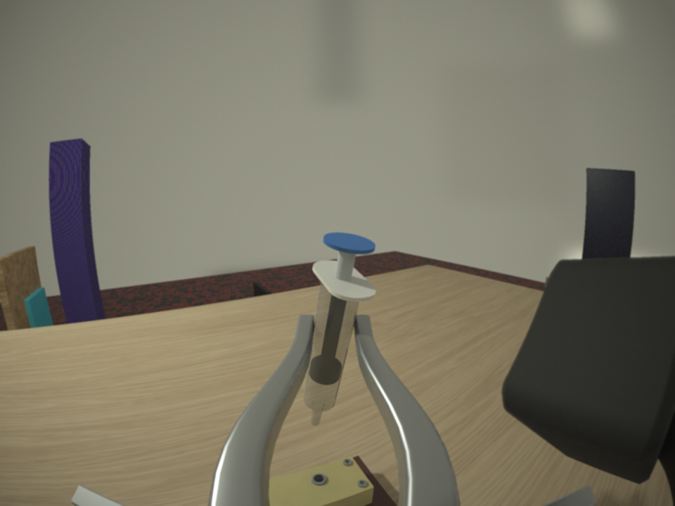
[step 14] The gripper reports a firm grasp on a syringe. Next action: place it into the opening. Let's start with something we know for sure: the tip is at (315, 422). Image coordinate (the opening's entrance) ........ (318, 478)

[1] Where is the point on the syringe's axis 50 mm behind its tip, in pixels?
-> (327, 356)
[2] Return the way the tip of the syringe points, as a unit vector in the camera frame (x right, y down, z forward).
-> [-0.15, 0.93, 0.34]
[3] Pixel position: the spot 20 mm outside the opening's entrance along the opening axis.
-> (317, 459)
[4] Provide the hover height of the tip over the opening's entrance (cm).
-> 5.19 cm
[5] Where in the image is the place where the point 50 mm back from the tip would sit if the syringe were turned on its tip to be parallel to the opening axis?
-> (311, 345)
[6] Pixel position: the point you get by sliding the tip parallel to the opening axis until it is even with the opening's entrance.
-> (318, 476)
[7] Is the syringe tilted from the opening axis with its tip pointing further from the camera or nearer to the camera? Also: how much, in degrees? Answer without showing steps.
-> Further, 10.7 degrees
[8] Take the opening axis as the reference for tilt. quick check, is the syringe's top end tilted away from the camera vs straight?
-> no
